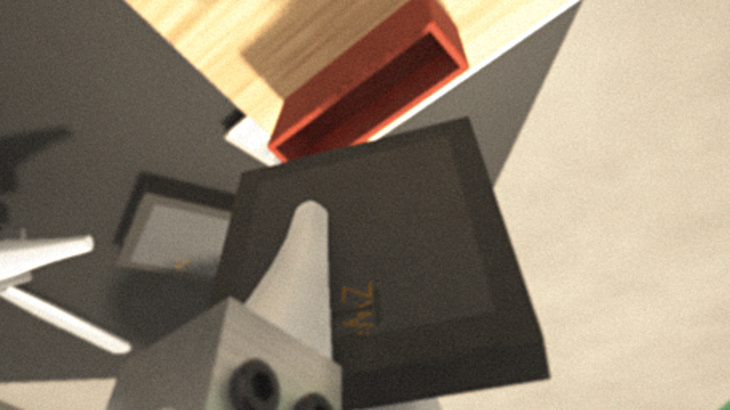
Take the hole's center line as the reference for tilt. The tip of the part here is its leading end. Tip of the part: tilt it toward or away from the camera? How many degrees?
Away, 4°
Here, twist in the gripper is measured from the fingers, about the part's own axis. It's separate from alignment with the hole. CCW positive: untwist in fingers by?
+24°
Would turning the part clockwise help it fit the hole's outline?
No.
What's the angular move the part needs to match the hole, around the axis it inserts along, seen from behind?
24 degrees counterclockwise
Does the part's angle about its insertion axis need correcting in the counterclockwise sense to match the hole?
Yes.
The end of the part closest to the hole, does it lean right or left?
It leans left.
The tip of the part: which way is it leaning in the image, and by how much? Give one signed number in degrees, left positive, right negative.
5°
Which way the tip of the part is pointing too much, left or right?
It points too much to the left.
